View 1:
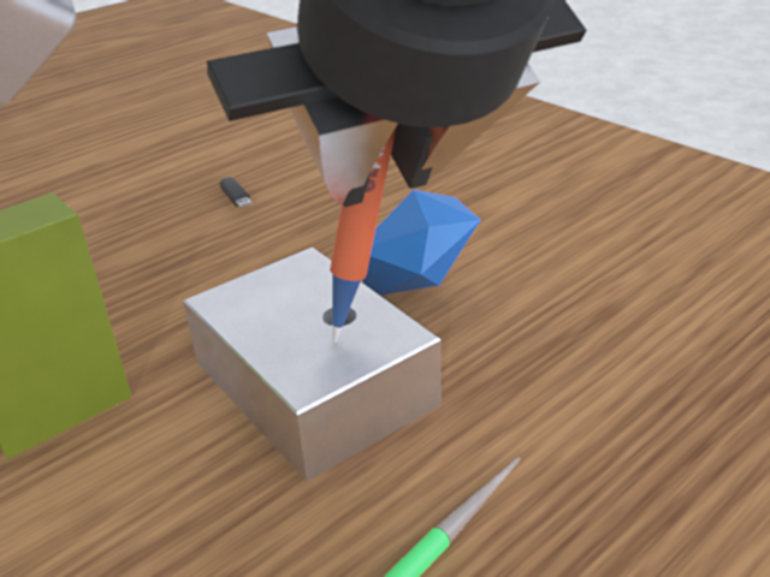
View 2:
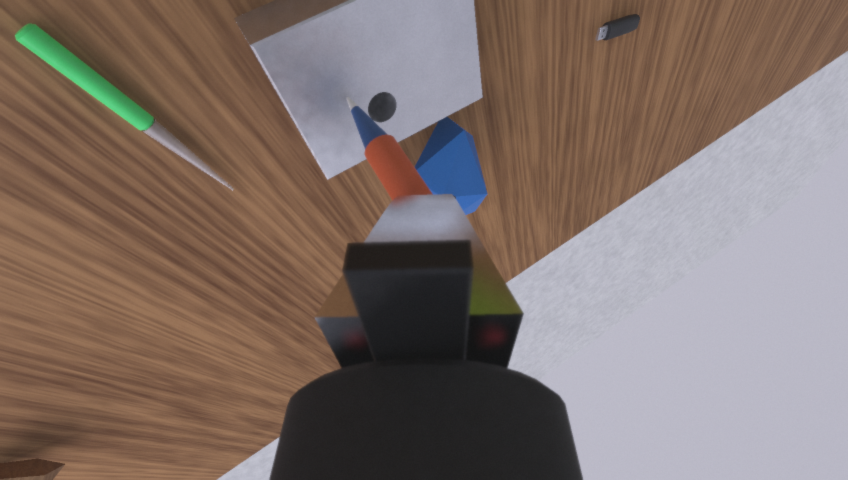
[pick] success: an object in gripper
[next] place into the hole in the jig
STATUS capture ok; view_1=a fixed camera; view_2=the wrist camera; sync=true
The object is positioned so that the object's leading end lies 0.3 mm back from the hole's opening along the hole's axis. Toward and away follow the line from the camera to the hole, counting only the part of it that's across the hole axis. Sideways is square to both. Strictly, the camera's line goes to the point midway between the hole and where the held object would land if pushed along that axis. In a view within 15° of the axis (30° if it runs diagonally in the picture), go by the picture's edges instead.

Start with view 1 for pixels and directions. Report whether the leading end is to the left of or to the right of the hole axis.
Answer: Left

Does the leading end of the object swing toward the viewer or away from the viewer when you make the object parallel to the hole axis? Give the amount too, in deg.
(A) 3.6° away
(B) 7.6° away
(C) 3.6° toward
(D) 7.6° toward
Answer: B

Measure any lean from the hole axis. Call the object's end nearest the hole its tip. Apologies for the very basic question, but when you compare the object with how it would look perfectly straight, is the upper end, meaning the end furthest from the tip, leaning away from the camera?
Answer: Yes

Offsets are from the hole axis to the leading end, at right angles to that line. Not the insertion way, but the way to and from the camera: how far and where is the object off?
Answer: 17 mm too close to the camera

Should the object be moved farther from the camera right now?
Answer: Yes
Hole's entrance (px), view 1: [339, 316]
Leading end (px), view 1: [334, 342]
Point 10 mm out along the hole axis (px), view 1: [337, 296]
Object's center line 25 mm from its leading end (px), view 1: [345, 285]
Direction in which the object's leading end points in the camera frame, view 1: [-0.19, 0.89, 0.42]
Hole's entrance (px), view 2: [382, 107]
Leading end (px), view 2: [347, 98]
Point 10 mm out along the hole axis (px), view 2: [391, 117]
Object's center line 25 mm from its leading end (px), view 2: [374, 138]
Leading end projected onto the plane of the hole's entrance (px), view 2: [347, 97]
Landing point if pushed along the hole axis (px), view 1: [334, 342]

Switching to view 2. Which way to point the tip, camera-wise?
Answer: Away from the camera.

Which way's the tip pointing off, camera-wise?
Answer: Toward the camera.
